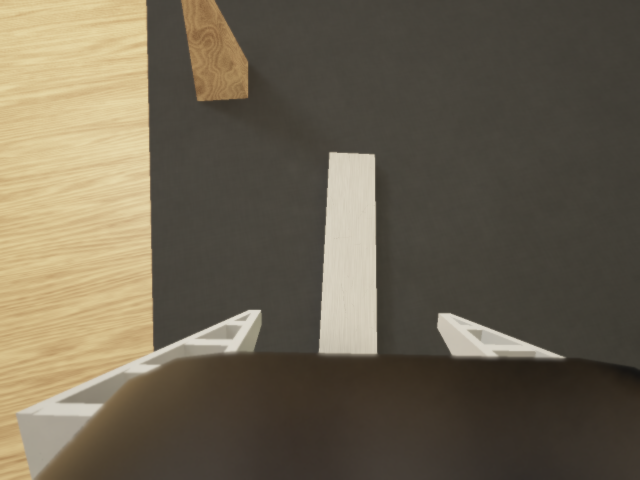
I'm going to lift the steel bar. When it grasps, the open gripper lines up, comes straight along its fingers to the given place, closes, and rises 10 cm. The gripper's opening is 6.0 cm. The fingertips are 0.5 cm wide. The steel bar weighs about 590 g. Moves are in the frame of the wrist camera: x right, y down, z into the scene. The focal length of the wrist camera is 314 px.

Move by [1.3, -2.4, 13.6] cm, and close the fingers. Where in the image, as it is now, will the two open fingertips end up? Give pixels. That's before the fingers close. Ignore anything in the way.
[310, 242] and [388, 243]

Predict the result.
It's held firmly, and lifts cleanly.
